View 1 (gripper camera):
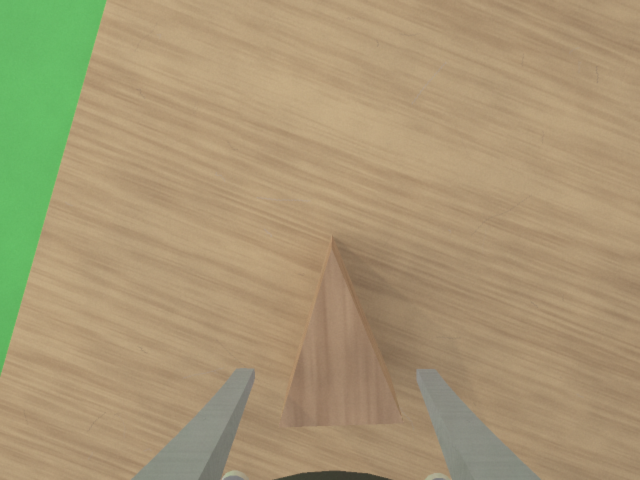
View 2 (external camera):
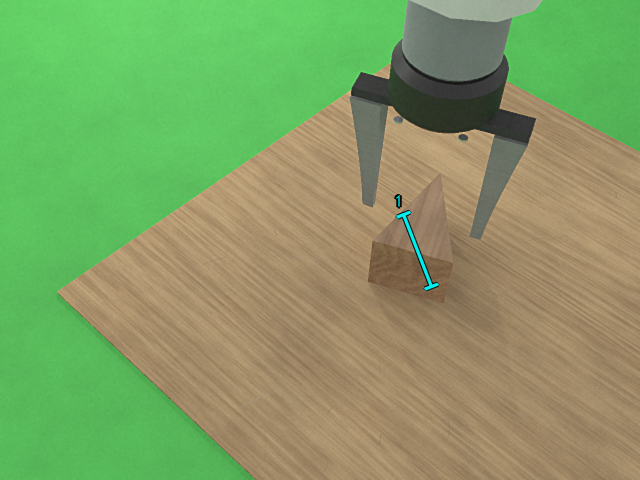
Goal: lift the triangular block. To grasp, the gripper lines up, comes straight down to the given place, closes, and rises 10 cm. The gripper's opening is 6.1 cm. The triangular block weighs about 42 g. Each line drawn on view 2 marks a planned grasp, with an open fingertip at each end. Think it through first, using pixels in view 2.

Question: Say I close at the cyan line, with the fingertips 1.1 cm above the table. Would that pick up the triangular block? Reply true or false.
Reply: Open fingertips: (403, 214) and (431, 286)
Way in: a finger hits the triangular block at (434, 257).
Answer: false
